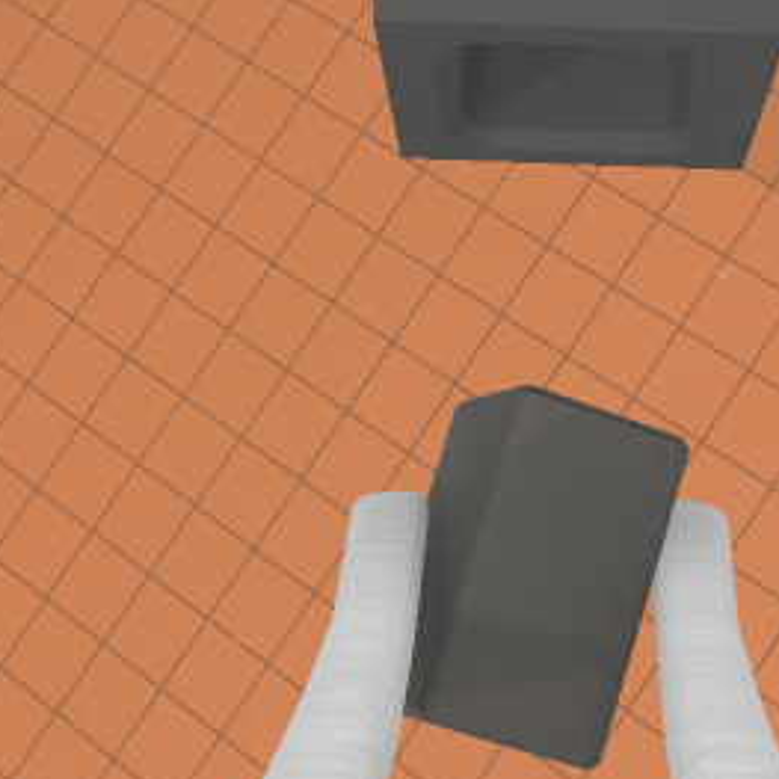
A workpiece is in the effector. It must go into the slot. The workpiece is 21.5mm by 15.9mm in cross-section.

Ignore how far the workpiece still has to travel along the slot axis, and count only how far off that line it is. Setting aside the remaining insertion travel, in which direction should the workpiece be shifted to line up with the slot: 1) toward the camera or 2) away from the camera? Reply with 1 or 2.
1

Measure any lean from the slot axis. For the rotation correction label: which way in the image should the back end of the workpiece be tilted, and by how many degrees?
Right, 15°
